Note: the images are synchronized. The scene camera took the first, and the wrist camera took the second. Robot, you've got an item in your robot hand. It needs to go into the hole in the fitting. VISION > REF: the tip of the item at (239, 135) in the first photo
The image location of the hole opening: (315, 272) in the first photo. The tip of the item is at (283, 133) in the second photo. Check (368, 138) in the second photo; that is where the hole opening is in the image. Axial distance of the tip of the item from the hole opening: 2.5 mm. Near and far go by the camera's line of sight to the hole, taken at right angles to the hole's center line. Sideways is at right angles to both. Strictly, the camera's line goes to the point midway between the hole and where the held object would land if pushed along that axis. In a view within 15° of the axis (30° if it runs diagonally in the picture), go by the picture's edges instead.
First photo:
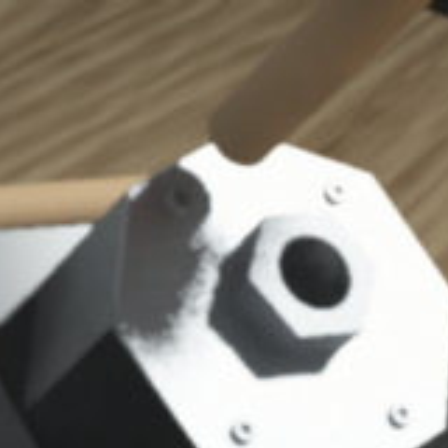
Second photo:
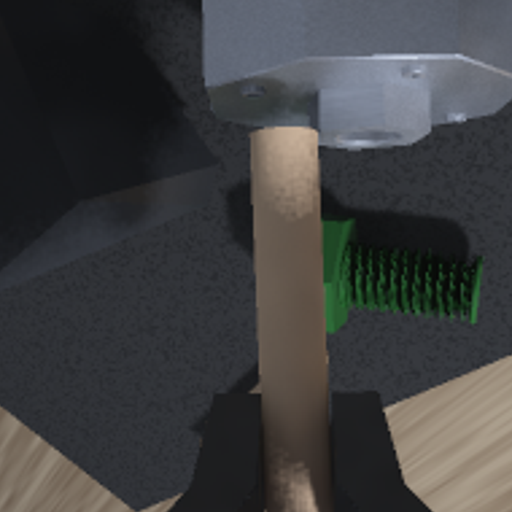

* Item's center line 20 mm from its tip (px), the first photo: (296, 79)
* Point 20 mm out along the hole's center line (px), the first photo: (372, 219)
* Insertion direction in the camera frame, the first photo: [-0.48, 0.29, 0.83]
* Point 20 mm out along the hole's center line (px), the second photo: (370, 242)
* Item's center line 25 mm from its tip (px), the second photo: (289, 281)
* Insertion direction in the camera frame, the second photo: [-0.02, -1.00, 0.03]
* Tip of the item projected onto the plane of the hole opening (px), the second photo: (283, 119)
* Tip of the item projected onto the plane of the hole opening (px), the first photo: (233, 142)
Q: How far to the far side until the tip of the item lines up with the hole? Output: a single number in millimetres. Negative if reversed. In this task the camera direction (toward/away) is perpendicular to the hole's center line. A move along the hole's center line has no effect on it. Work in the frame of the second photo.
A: 19.5
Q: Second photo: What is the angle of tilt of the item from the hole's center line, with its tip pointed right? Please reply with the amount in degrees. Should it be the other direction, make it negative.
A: -1.0
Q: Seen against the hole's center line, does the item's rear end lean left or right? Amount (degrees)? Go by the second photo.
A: 1.0° right
